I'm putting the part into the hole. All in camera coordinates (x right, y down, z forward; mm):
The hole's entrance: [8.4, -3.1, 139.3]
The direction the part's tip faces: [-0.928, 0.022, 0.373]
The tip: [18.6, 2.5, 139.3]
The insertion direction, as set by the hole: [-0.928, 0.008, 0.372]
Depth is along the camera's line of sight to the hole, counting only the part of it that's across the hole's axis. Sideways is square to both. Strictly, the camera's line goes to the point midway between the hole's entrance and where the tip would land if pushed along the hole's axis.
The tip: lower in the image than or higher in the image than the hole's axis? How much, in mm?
lower, 5.7 mm
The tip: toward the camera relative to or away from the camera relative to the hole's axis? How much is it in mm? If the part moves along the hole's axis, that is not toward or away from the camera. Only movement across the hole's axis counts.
away, 3.8 mm
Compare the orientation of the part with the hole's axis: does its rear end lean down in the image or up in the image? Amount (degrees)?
up, 1°
